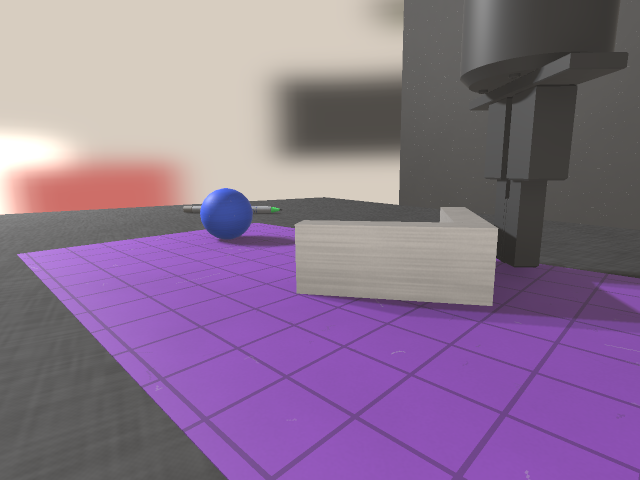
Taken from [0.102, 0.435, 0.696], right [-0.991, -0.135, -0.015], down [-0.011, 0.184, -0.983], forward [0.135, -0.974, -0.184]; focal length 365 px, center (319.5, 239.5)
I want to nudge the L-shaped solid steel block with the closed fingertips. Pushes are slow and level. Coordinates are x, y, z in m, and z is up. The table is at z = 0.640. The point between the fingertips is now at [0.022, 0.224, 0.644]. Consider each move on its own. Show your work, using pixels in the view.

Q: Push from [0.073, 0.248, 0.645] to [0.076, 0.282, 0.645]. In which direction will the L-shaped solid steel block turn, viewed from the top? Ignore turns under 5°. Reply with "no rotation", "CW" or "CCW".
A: Center of mass: [425, 251]
Path: [427, 269] to [431, 290]
Looking along the push, its line passes 0.002 m left of the center of mass.
That leaves almost no lever to turn it.
Answer: no rotation

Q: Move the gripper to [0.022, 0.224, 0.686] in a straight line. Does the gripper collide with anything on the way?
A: Path of the gripper's tip: [513, 262] to [520, 186]
Height above the table: 0.004 m to 0.046 m
Nothing is in the way.
Answer: No
